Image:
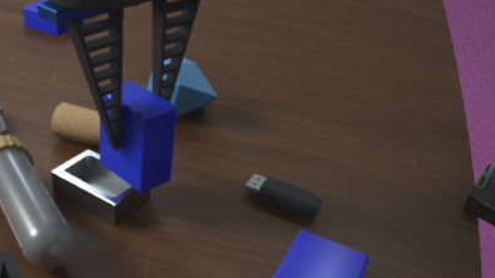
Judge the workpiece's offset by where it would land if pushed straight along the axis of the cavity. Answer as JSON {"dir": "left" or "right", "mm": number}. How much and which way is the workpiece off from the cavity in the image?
{"dir": "right", "mm": 18.4}
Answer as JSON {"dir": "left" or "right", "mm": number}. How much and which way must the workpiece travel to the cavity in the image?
{"dir": "left", "mm": 18.4}
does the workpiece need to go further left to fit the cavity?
yes
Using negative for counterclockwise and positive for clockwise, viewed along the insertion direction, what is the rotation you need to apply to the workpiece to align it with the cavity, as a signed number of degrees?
-11.6°
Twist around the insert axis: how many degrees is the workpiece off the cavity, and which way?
11.6°, clockwise
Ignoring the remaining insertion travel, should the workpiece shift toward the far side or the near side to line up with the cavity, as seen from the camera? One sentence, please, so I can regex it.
It should shift toward the far side.
